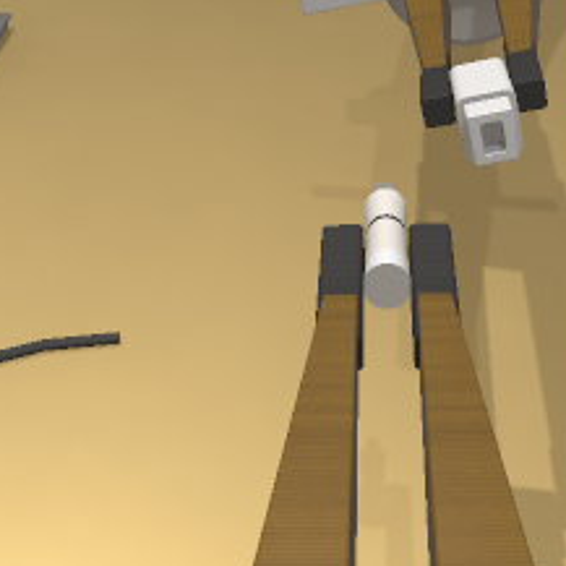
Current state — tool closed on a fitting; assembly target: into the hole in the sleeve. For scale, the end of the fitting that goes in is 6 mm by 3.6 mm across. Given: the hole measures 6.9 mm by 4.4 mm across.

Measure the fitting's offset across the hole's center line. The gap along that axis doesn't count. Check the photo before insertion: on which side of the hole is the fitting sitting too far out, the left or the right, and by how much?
The left, 22.4 mm
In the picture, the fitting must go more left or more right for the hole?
More right
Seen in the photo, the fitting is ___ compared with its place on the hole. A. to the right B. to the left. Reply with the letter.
B
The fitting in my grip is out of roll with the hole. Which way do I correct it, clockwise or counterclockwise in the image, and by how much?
Counterclockwise, by 11.2°.
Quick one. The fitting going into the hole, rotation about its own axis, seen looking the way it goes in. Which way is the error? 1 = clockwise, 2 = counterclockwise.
1
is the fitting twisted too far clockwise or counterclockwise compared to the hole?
clockwise
